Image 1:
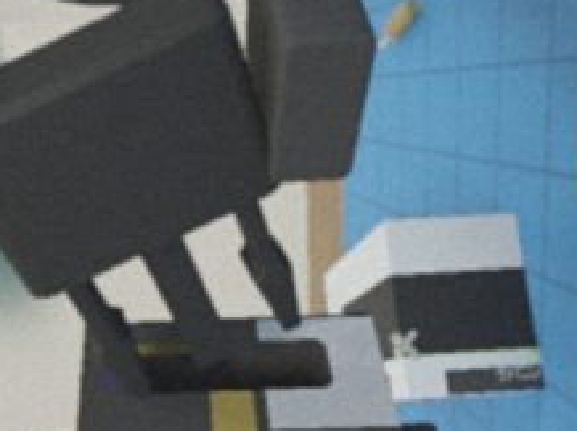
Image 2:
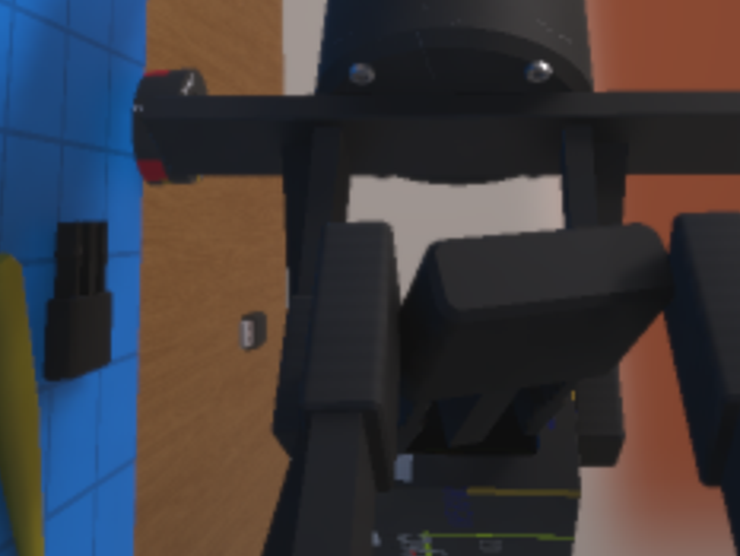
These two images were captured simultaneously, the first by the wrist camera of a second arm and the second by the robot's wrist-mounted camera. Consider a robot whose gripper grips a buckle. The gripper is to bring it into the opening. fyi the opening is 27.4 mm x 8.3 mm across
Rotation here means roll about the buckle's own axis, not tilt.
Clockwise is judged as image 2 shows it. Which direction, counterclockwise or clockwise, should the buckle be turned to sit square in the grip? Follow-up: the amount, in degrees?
Clockwise, 14°
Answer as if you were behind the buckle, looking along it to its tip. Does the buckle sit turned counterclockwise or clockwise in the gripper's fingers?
Counterclockwise
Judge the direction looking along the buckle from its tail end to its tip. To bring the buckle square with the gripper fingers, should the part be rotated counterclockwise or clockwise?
Clockwise
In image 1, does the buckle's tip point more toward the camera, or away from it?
Away
